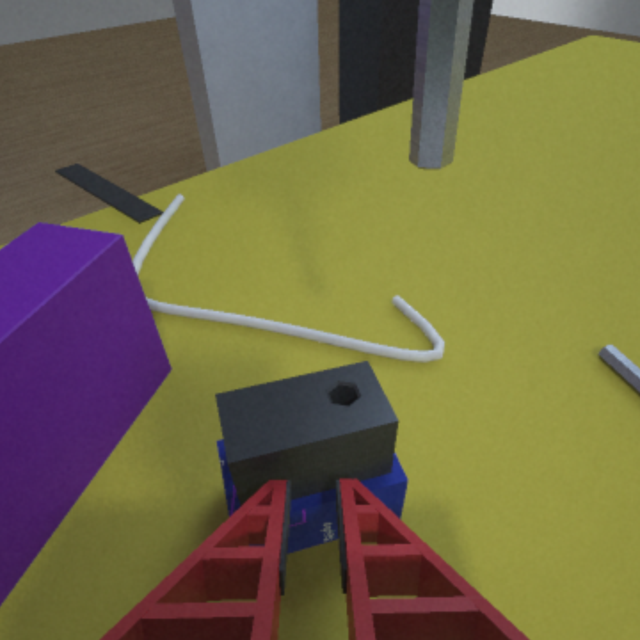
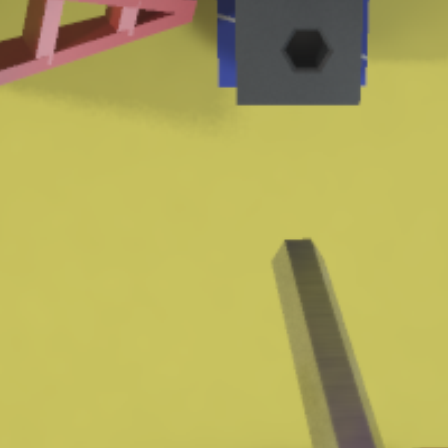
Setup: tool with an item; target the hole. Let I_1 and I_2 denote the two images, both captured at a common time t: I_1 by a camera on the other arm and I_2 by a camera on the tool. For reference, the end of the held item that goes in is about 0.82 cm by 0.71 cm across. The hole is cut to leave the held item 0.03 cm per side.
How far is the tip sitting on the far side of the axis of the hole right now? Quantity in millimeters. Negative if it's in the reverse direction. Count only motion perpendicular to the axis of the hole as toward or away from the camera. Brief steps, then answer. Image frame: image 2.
Image 2: tip at (297, 259), hole at (307, 50)
Image 1: tip at (430, 163), hole at (343, 393)
Let g be the gap along the axis, d the offset away from image 2's camera, and s the offset to the right in image 2
s ≈ -7.2 mm
In image 2 it looks 30.6 mm out along the axis: 0.27 g + 0.96 d + 0.05 s = 30.6
In image 1 it looks 43.1 mm out along the axis: 0.68 g + 0.33 d + 0.66 s = 43.1
Solving: g = 63.4 mm, d = 14.4 mm
=> 14.4
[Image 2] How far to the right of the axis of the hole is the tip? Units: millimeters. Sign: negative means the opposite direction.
-7.2
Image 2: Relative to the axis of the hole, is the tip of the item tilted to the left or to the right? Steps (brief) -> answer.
Tip at (297, 259)
30 mm back along its center line: (323, 355)
If it were straight, that would be at (308, 358)
The difference has a component of 15.5 px to the right
At about 7.7 px/mm, that's 15.5 / 7.7 = 2.0 mm
Its back end leans asin(2.0 / 30) = 4° that way, so its tip points to the left
=> Left
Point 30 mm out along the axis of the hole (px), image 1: (344, 308)
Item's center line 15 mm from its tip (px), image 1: (439, 68)
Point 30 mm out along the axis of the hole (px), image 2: (316, 96)
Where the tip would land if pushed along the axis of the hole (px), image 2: (282, 124)
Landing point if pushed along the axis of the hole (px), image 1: (399, 393)
